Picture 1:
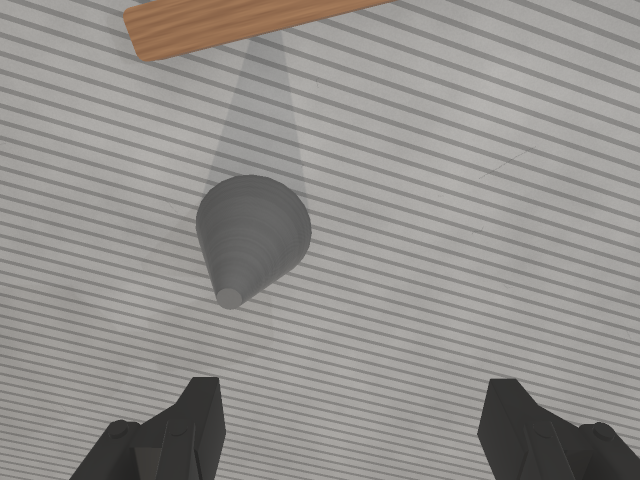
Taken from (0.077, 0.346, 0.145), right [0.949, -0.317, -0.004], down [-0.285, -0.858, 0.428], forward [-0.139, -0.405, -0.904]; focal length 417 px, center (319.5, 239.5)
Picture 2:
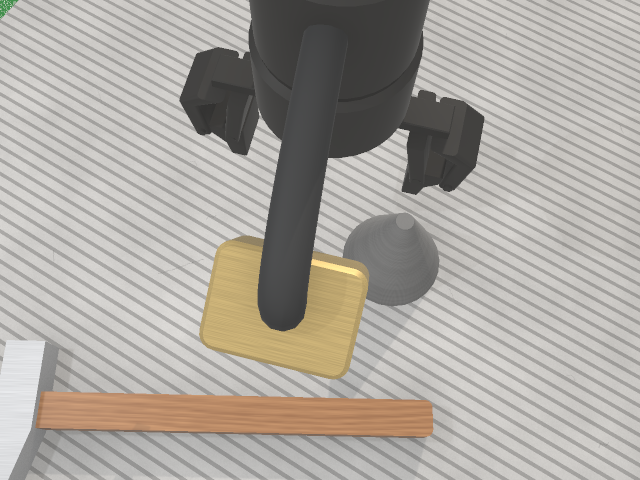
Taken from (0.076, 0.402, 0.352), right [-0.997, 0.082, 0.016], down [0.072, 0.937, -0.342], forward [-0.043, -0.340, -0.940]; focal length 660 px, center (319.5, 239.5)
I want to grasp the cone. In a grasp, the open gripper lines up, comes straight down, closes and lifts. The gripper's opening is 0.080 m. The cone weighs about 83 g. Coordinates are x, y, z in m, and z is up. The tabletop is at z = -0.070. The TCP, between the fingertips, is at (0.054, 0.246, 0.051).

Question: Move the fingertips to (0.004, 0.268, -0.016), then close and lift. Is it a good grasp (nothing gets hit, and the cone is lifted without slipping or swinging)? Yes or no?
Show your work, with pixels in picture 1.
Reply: Open fingertips: (134, 279) and (312, 280)
Their height above the table: 0.054 m
Way in: clear.
The fingers overlap it by 0.016 m from their tips.
Width at the pads: 0.022 m
Once gripped, the pads press on it about 20° from head-on.
Weight: about 83 g
Center of mass: (248, 246), 0.000 m horizontally from the middle of where it's gripped
The pads can hold that.
Answer: Yes
